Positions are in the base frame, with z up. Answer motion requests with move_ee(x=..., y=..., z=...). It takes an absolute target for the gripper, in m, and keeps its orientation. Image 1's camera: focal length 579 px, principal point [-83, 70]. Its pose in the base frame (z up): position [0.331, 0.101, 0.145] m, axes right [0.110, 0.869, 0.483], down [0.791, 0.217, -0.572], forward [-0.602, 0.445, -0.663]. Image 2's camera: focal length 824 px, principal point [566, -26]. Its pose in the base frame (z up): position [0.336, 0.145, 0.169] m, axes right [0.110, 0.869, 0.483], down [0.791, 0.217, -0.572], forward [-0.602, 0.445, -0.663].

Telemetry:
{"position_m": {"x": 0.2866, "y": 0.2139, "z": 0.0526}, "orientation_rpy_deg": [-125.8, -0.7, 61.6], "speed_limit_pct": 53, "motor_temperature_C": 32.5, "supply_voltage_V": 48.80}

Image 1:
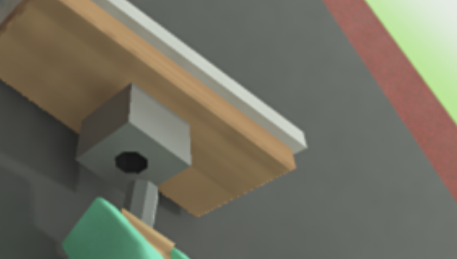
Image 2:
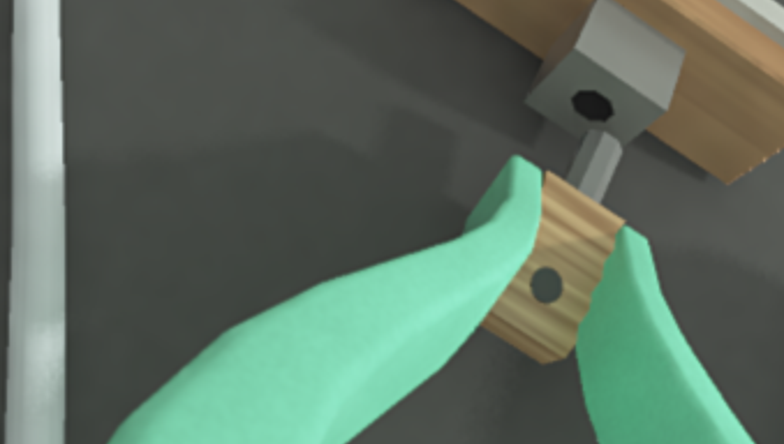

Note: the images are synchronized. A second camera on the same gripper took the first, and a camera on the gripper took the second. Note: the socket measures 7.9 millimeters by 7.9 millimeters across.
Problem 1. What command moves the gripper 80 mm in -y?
move_ee(x=0.2866, y=0.1339, z=0.0526)
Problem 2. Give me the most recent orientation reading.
[-125.8, -0.7, 61.6]
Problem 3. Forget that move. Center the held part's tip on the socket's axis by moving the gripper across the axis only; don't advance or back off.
move_ee(x=0.2846, y=0.2101, z=0.0528)
